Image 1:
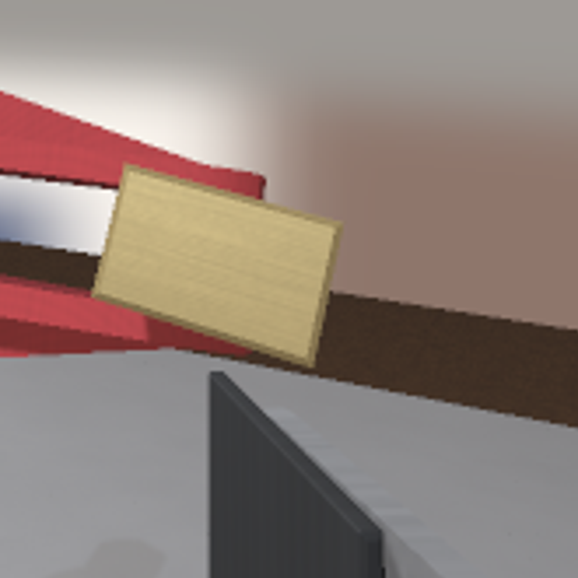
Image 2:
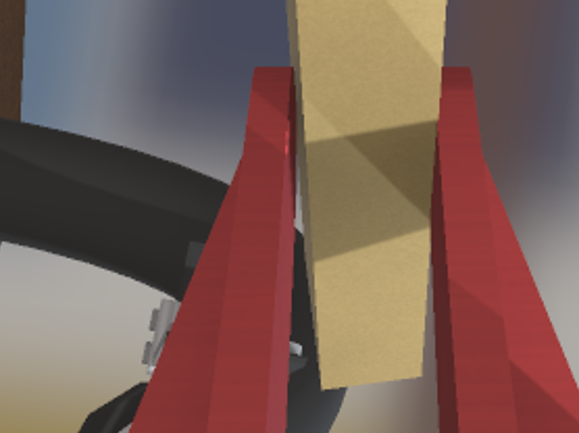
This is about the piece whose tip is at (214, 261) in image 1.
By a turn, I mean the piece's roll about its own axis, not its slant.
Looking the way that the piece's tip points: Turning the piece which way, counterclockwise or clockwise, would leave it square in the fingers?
clockwise
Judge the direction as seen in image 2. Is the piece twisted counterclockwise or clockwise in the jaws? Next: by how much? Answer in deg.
counterclockwise, 8°
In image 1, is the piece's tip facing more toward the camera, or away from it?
toward
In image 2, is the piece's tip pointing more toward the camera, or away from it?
away
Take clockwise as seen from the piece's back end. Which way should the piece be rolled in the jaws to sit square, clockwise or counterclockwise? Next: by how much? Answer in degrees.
clockwise, 8°
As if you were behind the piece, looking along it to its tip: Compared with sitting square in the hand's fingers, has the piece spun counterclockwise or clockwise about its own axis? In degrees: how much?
counterclockwise, 8°
